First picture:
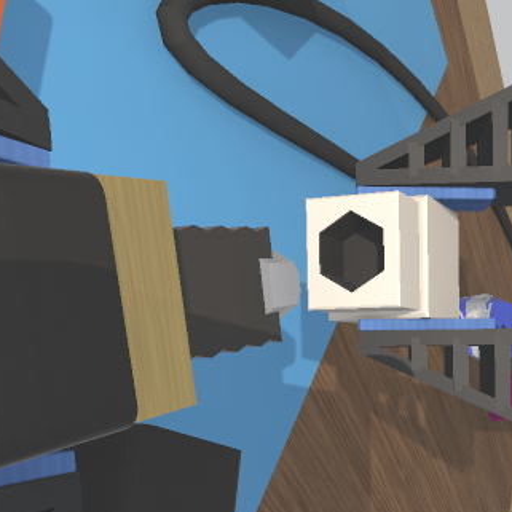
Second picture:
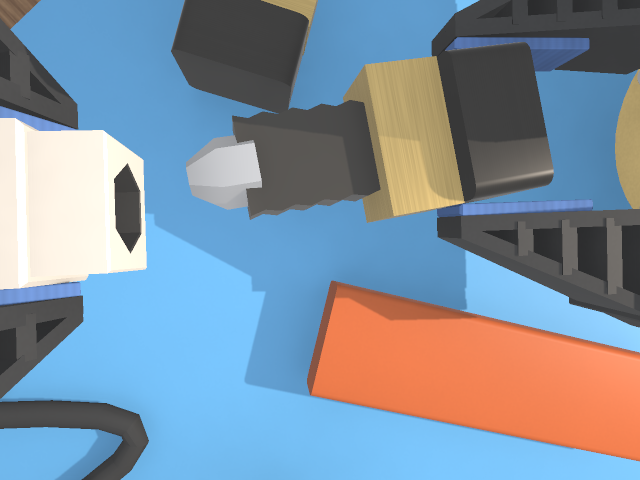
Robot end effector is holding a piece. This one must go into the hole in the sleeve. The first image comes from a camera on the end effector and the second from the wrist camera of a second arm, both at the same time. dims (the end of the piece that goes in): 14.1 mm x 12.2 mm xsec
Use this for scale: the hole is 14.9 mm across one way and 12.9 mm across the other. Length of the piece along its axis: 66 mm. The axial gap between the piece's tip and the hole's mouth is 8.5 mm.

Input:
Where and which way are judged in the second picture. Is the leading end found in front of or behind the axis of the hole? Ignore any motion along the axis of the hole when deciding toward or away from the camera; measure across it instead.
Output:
behind
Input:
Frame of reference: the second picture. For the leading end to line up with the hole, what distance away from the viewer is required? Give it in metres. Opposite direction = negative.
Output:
-0.010
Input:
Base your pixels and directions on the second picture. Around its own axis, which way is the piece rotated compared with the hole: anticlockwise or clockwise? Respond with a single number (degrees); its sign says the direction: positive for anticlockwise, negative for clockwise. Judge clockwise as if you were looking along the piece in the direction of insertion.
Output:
0.7
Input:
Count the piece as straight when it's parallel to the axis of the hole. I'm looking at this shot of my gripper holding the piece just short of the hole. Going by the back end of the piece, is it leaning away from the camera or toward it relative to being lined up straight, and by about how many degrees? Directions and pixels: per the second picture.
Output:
Away from the camera, 5.9°
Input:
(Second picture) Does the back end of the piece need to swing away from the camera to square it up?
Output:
No
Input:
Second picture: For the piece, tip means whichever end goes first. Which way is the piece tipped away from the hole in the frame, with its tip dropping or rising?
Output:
dropping
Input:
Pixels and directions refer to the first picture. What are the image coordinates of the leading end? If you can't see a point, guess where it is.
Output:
(286, 283)
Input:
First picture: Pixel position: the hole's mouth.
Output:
(351, 251)
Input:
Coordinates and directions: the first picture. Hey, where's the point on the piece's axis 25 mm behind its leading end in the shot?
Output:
(187, 293)
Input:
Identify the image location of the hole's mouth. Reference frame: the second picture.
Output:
(129, 208)
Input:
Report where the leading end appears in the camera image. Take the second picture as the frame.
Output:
(189, 178)
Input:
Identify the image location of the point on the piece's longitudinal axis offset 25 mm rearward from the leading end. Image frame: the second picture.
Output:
(315, 159)
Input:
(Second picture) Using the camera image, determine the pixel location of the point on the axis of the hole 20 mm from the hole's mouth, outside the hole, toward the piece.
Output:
(248, 204)
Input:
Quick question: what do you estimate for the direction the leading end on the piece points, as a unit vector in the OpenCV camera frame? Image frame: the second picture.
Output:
[-0.97, 0.19, -0.19]
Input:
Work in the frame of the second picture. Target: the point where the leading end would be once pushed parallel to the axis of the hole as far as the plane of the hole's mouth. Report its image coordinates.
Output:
(143, 180)
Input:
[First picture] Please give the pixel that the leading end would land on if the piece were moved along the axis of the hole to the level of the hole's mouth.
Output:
(309, 287)
